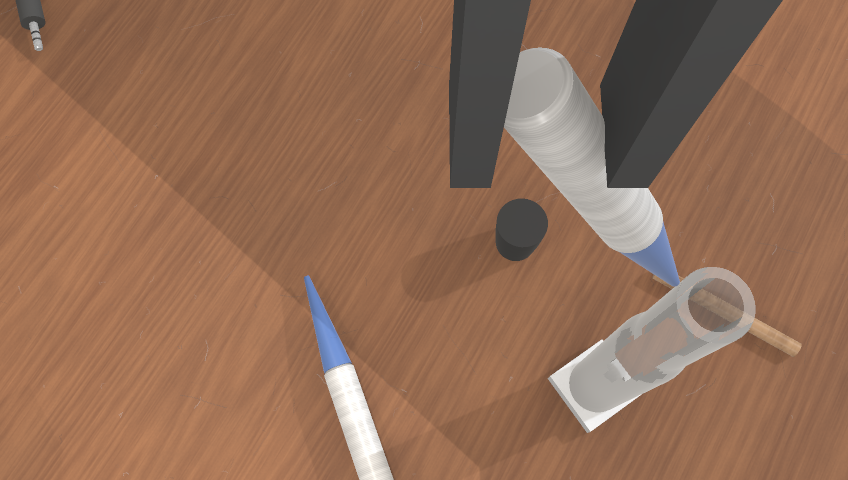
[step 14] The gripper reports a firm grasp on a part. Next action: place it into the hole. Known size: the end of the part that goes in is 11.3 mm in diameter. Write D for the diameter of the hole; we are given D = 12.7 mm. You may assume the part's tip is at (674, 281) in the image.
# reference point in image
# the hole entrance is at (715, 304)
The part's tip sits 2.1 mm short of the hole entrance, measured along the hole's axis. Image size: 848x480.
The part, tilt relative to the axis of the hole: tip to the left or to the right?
Right
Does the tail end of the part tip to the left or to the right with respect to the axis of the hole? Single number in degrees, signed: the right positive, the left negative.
-27.1
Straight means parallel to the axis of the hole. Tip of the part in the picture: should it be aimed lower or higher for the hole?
higher
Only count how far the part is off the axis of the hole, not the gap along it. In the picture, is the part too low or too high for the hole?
It's too high in the picture.
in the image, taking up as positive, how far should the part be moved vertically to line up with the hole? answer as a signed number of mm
-4.8 mm
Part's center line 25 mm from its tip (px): (649, 247)
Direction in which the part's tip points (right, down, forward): [0.46, 0.32, 0.83]
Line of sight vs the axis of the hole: 23.1°
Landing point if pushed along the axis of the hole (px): (672, 284)
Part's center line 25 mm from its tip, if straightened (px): (710, 250)
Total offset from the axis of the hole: 10.7 mm
